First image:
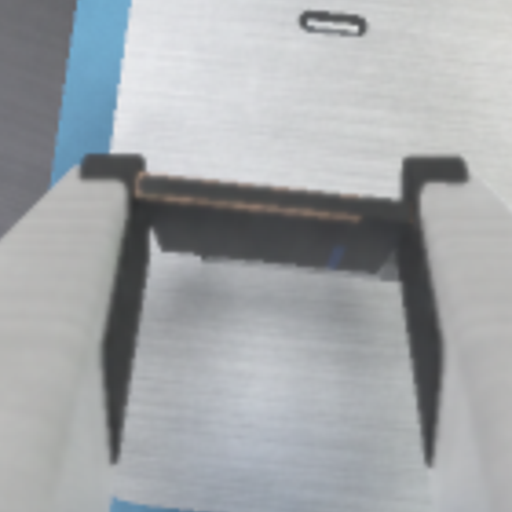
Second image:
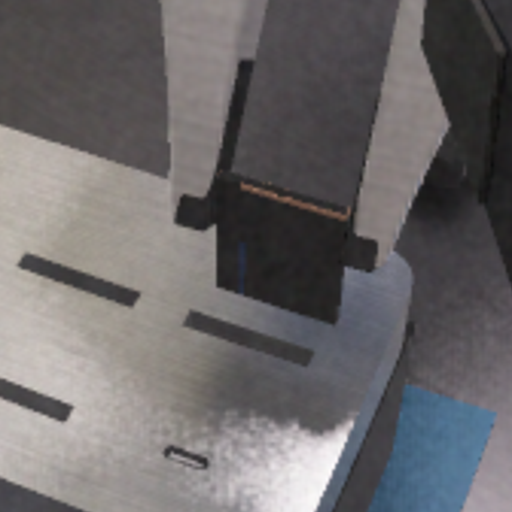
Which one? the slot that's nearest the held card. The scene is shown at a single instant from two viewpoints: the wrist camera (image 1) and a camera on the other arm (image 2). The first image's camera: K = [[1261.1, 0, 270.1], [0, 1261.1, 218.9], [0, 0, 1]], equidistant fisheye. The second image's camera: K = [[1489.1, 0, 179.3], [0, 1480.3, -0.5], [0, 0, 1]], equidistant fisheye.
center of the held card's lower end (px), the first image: (269, 254)
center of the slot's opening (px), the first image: (310, 255)
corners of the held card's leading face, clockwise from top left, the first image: (163, 233), (377, 256), (376, 274), (161, 251)
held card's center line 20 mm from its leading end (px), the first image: (272, 222)
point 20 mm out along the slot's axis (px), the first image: (318, 227)
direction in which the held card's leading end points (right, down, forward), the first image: [-0.02, 0.18, 0.98]
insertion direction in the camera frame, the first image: [-0.02, 0.18, 0.98]
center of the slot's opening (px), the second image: (248, 338)
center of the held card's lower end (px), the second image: (277, 303)
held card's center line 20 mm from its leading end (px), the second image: (280, 236)
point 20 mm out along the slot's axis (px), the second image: (250, 275)
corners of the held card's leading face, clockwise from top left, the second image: (220, 279), (339, 318), (335, 326), (216, 287)
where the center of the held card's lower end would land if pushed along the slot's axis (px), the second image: (275, 338)
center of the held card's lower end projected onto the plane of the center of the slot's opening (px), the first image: (268, 268)

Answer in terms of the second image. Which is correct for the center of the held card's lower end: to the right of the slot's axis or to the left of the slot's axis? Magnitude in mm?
5.3 mm right

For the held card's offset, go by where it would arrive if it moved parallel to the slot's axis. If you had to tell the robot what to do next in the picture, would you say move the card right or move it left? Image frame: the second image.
I'd say move it left.

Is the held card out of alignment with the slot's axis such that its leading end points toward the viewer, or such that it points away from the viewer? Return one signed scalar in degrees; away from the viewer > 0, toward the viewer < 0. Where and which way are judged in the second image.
0.0

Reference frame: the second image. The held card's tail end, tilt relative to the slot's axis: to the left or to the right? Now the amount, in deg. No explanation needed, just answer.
0.1° left

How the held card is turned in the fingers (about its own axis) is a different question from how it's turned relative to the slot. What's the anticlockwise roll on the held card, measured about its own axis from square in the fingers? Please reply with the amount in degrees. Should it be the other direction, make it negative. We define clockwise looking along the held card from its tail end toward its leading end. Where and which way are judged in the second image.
-5.6

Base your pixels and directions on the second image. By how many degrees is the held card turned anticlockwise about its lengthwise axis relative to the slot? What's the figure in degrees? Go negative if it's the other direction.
0.0
